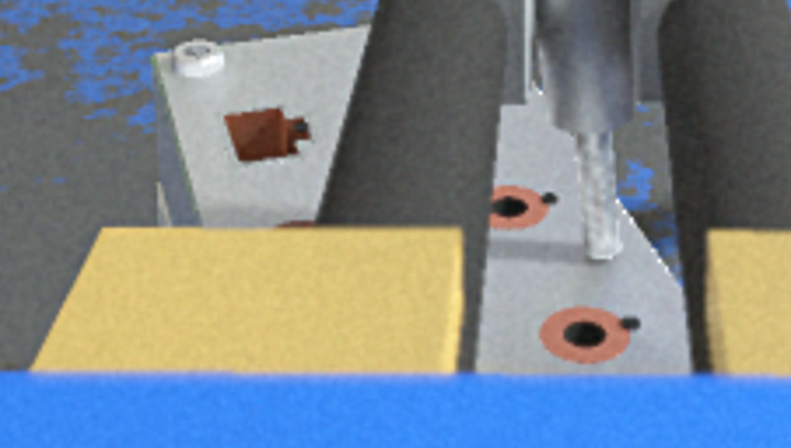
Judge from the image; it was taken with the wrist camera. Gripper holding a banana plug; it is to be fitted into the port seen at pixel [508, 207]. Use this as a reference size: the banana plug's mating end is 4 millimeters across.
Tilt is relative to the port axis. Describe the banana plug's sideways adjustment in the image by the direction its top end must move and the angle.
Right, 6°
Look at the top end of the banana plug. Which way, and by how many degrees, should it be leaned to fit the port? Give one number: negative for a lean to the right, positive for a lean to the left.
-6°
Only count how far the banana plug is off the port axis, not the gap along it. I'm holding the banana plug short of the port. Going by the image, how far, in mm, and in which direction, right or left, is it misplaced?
10.8 mm, right
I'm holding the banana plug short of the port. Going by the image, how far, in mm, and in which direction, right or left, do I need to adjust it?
10.8 mm, left
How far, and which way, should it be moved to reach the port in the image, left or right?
10.8 mm left
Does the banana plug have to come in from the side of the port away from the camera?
No
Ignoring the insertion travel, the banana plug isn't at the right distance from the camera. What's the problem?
It's too close to the camera.
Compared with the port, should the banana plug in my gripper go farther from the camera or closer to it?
It should go farther from the camera.
